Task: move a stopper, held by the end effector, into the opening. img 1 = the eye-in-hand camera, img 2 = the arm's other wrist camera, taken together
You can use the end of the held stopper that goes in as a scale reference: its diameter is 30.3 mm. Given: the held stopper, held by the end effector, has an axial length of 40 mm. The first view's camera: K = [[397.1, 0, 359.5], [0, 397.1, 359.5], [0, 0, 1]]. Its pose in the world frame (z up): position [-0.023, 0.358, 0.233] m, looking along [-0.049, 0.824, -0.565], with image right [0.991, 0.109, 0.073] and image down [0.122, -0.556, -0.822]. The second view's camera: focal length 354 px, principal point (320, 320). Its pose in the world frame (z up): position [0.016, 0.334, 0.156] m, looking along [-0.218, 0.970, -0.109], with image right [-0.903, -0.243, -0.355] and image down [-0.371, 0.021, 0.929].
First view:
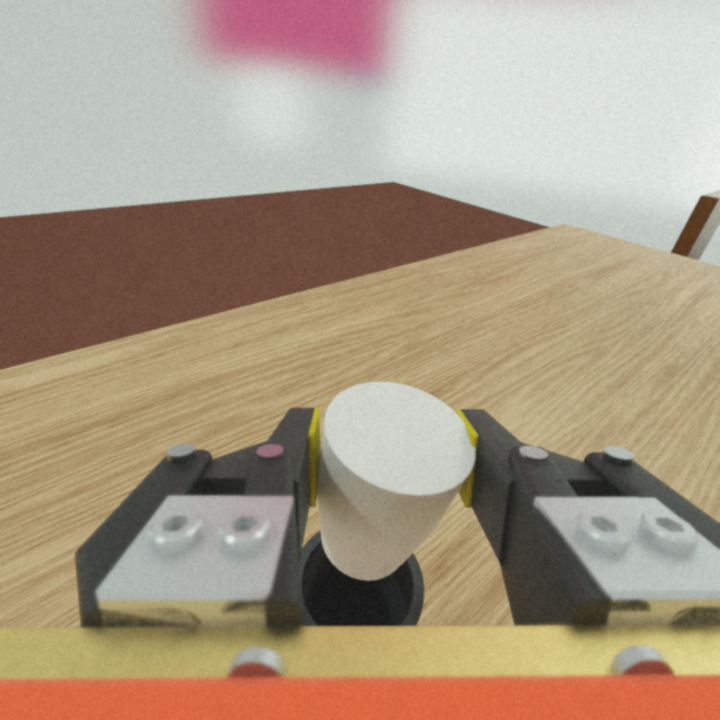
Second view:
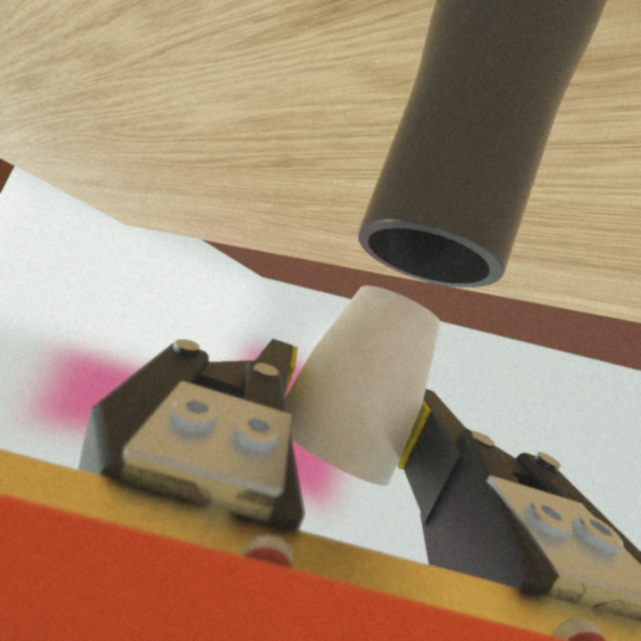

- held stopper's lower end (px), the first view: (364, 536)

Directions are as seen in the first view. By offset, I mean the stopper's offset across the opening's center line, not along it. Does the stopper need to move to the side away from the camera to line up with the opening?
No

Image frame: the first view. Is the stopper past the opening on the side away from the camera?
Yes
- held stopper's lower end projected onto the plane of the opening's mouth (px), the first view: (360, 562)
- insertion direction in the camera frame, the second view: [0.35, -0.93, 0.11]

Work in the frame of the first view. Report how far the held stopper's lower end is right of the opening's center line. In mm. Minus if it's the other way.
0.1

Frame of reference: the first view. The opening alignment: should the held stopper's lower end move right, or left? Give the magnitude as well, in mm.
0.1 mm left
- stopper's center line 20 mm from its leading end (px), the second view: (365, 376)
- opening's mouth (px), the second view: (425, 258)
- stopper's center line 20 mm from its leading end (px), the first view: (380, 489)
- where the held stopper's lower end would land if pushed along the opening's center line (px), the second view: (415, 261)
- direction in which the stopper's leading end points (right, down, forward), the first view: [-0.19, 0.81, 0.56]
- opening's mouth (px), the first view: (357, 579)
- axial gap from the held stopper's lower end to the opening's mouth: 13.2 mm

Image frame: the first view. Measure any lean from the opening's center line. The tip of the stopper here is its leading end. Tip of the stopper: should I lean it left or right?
Right.
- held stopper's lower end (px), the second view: (399, 307)
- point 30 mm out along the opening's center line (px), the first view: (366, 513)
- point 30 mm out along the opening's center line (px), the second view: (385, 370)

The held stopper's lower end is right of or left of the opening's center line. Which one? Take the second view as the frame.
left

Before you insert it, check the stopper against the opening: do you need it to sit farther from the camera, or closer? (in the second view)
Closer

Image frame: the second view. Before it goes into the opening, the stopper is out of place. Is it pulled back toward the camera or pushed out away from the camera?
Pushed out
